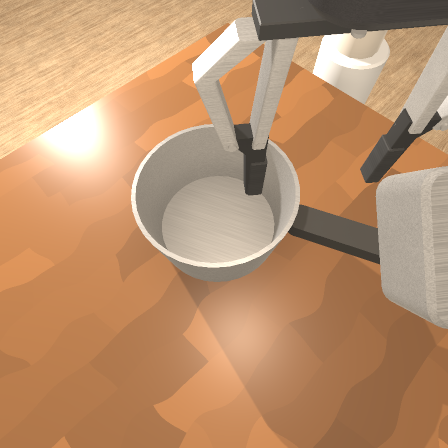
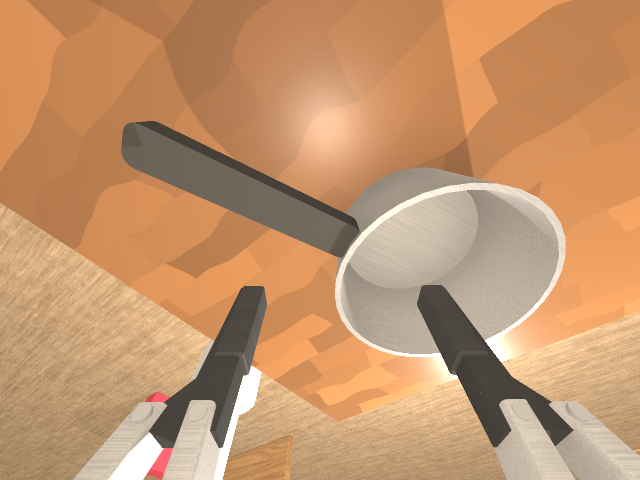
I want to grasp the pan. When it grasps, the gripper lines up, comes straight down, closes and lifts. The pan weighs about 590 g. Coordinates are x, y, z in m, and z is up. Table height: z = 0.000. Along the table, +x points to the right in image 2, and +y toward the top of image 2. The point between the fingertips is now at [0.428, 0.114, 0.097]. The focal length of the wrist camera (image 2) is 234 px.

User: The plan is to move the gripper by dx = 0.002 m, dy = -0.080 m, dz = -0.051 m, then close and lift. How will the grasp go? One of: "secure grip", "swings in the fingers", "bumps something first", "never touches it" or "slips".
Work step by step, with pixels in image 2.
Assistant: Open fingertips: [291, 324] and [379, 324]
Their height above the table: 0.047 m
Way in: a finger hits the pan at [385, 351].
Answer: bumps something first

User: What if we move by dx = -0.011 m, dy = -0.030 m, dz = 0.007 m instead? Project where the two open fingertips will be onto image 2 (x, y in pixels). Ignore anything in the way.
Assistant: [249, 347] and [390, 347]

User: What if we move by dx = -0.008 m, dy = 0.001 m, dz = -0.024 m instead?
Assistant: [259, 265] and [388, 264]

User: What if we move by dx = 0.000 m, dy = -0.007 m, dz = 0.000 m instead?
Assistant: [267, 306] and [415, 305]

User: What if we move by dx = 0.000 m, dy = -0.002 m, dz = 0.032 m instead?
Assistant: [249, 361] and [449, 361]

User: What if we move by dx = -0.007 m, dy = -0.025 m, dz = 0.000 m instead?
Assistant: [258, 330] and [395, 330]

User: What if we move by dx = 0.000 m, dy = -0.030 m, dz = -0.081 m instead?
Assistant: [289, 254] and [376, 254]

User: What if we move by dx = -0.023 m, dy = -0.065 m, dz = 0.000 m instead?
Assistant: [240, 374] and [358, 374]

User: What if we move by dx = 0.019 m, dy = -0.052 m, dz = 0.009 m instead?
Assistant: [308, 376] and [439, 376]
